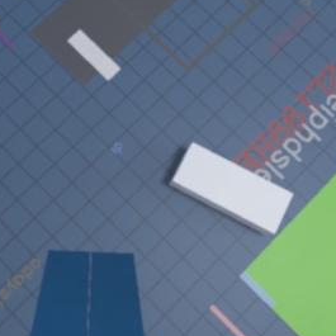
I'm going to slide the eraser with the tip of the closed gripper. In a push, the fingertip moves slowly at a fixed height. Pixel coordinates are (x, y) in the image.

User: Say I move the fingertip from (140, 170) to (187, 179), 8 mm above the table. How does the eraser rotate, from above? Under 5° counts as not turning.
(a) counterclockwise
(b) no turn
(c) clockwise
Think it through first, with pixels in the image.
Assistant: In the image, it goes mostly right.
The center of mass is at (229, 189).
The push's line passes through the center of mass.
Pushing right, through the center of mass, slides it with almost no turn.
Answer: b
